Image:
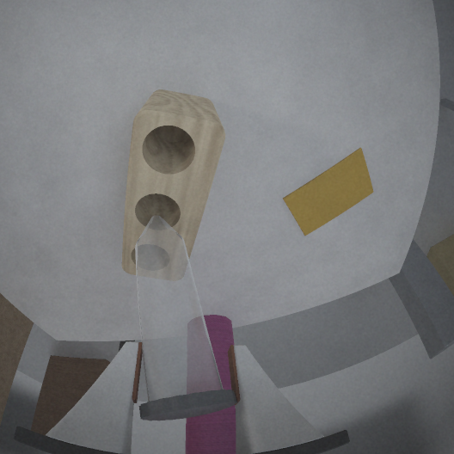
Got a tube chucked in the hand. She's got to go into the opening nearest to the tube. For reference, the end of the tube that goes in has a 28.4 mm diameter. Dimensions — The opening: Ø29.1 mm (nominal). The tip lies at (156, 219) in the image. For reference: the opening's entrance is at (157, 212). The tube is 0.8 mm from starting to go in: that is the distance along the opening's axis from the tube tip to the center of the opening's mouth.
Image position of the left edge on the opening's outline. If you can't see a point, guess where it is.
(135, 209)
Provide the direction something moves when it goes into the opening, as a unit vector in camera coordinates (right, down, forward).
[0.01, -0.54, 0.84]
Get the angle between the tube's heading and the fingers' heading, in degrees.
12°
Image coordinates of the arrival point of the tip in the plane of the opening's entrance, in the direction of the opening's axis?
(156, 218)
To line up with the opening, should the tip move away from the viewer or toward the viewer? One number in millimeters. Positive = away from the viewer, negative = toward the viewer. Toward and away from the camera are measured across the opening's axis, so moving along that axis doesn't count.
-4.8
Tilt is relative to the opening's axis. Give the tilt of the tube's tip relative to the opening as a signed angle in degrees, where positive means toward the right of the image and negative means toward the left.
-11°
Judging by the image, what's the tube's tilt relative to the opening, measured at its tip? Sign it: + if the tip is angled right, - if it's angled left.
-11°
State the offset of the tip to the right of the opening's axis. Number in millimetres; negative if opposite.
-0.1
